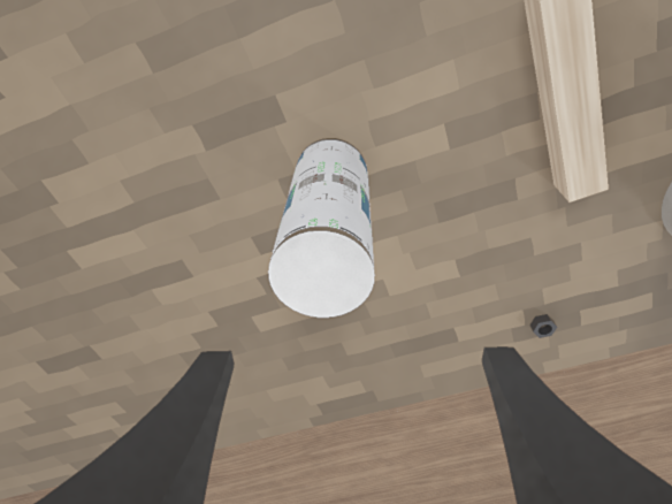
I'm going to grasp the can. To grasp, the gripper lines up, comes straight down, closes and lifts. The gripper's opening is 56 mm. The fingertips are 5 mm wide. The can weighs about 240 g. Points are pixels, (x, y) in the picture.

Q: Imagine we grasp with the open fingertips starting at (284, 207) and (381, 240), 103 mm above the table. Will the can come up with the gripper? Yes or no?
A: Yes
